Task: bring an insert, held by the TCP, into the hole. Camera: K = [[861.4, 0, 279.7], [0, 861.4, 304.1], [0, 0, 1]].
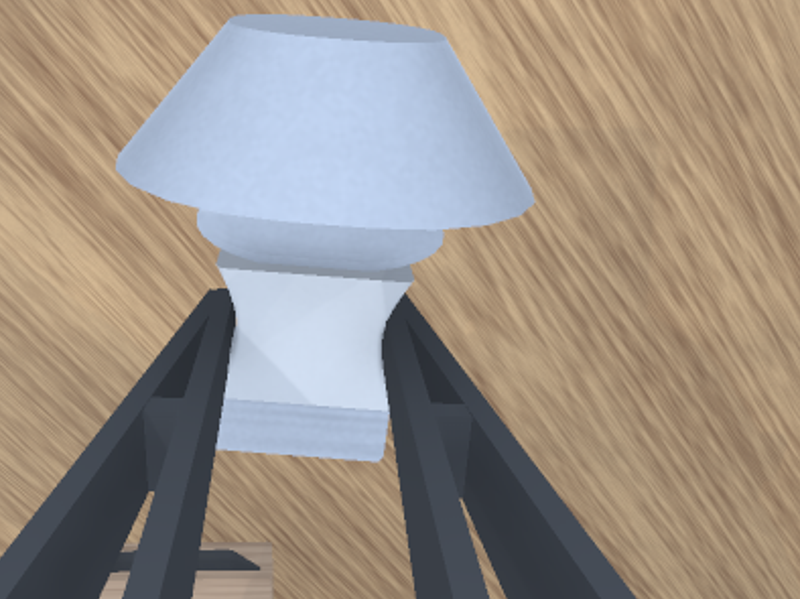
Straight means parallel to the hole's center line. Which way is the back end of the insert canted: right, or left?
It's canted right.
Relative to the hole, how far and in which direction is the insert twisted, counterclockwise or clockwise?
It's twisted 3° clockwise.
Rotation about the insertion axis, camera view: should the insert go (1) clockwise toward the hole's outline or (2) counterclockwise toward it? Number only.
2
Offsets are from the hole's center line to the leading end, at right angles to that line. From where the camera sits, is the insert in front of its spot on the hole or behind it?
behind
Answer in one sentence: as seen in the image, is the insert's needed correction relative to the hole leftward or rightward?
Its needed correction is leftward.
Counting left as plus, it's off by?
-14 mm
